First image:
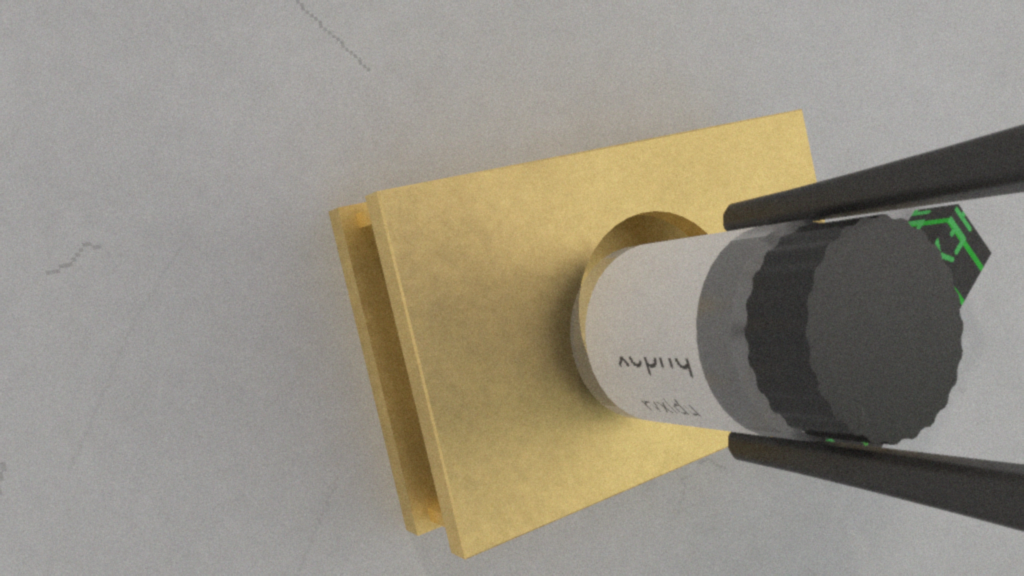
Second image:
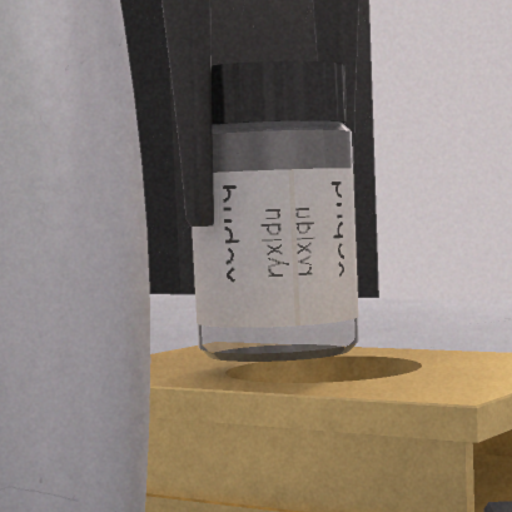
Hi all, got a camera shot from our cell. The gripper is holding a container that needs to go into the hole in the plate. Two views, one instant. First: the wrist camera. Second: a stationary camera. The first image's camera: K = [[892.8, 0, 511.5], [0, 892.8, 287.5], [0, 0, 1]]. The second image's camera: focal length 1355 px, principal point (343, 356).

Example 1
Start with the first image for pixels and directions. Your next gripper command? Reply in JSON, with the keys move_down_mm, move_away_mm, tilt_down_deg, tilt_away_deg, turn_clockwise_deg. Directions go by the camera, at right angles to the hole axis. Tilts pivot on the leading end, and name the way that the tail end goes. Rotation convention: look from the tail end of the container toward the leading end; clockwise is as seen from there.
{"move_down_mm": -4.4, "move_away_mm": 9.3, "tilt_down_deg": 0, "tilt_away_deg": 0, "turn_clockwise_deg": 0}
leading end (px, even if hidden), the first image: (638, 332)
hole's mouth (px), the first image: (662, 310)
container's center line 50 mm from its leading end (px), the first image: (827, 329)
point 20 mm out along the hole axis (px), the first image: (726, 307)
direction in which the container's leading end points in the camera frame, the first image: [-0.47, 0.05, 0.88]
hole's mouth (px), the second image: (323, 368)
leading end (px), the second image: (279, 352)
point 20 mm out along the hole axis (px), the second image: (320, 277)
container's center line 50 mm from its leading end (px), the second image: (269, 123)
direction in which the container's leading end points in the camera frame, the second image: [0.04, 0.99, 0.12]
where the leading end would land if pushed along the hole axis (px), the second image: (280, 368)
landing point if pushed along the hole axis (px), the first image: (628, 332)
